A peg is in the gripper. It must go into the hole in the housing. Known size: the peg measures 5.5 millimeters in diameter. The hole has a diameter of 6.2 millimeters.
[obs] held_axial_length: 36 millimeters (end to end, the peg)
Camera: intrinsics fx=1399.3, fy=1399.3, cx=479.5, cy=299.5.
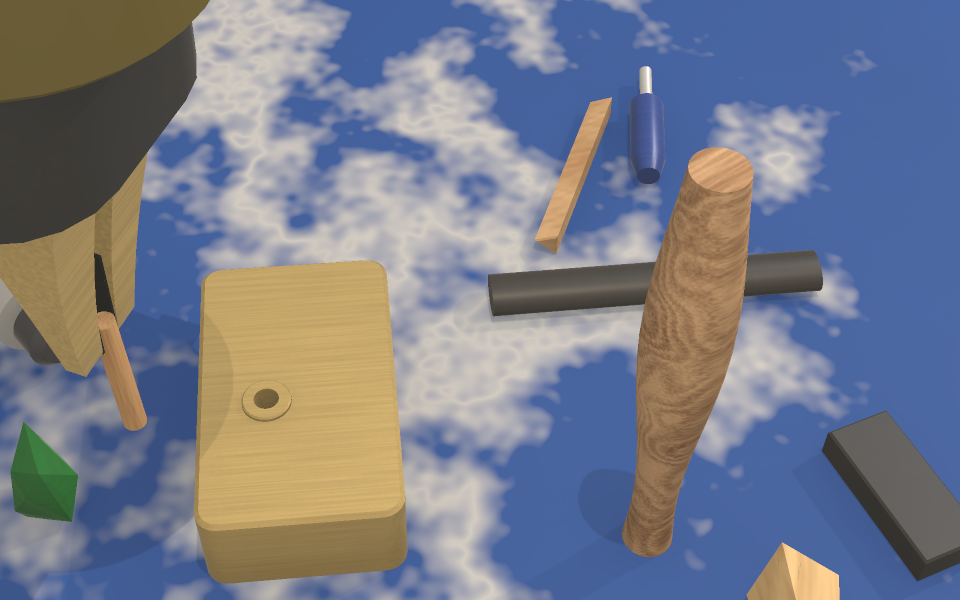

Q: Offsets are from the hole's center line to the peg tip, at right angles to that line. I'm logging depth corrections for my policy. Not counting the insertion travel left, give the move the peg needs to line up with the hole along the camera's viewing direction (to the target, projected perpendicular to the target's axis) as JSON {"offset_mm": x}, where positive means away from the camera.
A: {"offset_mm": 4.5}
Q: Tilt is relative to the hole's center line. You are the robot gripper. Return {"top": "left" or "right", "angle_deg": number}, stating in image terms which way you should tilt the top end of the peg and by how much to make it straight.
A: {"top": "right", "angle_deg": 1.6}
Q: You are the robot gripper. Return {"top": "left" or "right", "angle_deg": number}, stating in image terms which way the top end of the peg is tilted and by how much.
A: {"top": "left", "angle_deg": 1.6}
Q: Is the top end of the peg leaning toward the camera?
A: No
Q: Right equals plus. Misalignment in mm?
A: -31.1 mm
